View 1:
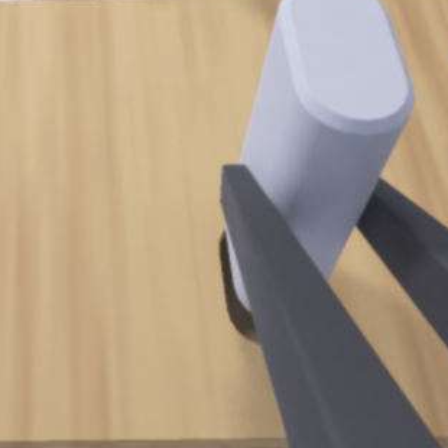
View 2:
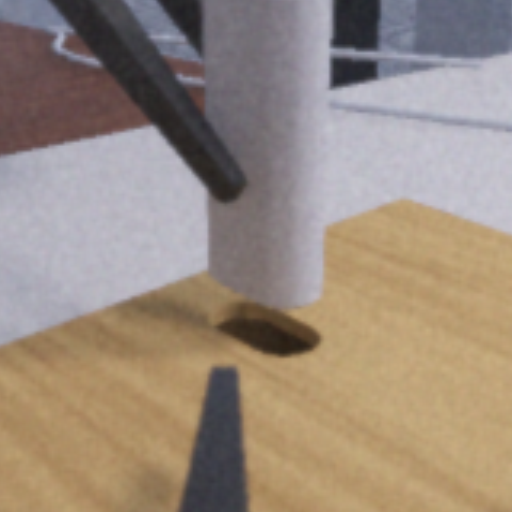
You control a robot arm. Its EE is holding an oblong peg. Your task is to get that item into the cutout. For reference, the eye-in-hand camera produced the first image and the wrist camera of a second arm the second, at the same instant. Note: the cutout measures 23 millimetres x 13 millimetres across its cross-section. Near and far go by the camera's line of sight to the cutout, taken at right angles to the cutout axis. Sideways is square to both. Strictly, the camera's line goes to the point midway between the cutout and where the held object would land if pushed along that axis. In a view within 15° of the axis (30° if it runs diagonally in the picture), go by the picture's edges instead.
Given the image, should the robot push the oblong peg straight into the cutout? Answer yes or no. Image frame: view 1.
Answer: Yes. It's lined up and straight, so slide it straight in.
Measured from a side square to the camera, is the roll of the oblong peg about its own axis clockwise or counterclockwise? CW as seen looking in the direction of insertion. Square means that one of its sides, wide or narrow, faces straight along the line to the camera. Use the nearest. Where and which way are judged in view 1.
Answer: Counterclockwise
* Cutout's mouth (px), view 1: (262, 278)
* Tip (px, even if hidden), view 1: (269, 257)
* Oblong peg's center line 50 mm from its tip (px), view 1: (342, 54)
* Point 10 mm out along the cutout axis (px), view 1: (272, 250)
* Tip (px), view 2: (263, 286)
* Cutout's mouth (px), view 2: (263, 327)
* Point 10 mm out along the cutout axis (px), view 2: (263, 275)
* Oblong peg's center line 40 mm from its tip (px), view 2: (265, 54)
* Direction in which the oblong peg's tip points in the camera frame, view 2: [0.02, 0.91, 0.42]
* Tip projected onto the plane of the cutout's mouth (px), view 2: (263, 326)
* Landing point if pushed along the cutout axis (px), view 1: (261, 279)
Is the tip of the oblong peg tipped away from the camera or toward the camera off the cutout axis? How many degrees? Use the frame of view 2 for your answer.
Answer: 0°
